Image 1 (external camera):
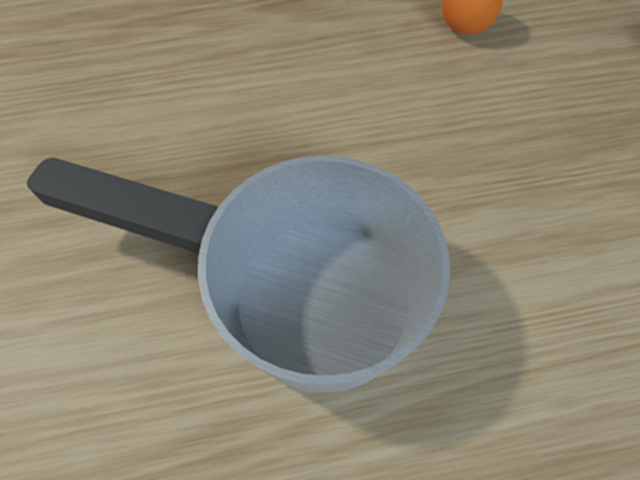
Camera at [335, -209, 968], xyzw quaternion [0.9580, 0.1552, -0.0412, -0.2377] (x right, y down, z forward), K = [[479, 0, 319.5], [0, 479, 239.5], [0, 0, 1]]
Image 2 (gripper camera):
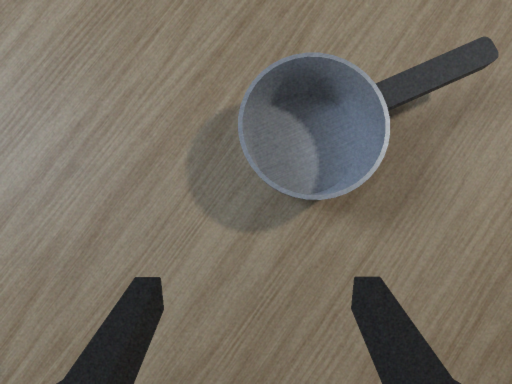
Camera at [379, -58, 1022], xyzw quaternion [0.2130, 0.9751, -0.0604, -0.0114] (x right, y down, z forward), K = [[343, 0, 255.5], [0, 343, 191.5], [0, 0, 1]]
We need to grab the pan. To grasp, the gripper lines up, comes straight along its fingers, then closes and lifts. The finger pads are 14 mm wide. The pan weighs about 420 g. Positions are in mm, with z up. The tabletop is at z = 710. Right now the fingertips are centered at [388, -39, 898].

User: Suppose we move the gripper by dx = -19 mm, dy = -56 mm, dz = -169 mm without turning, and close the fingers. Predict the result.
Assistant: A finger hits the pan on the way in.
